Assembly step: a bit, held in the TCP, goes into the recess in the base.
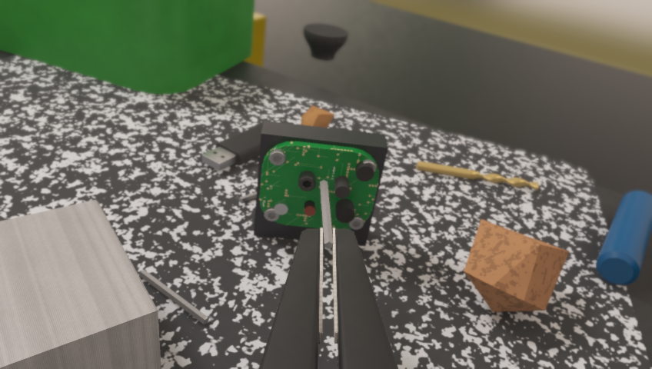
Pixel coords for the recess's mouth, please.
[307, 184]
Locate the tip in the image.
[323, 183]
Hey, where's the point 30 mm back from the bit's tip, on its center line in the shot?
[328, 239]
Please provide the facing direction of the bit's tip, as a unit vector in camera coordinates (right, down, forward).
[-0.05, -0.55, 0.83]
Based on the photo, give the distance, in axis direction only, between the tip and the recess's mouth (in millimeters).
10.4 mm
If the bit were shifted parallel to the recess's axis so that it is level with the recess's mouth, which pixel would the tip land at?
[323, 167]
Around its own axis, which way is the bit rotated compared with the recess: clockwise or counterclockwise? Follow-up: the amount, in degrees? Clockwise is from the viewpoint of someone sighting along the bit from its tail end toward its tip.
Can't tell exactly from this view: probably between 0.0° and 35.0° counterclockwise. A closer look or another angle would help.
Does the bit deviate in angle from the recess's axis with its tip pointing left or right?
Left
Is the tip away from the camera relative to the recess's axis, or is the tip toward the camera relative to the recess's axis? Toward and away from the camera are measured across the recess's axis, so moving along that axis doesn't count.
Toward
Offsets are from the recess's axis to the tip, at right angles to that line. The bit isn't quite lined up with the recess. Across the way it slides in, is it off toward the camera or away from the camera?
toward
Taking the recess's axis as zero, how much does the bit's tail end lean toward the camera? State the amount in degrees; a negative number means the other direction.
-0.8
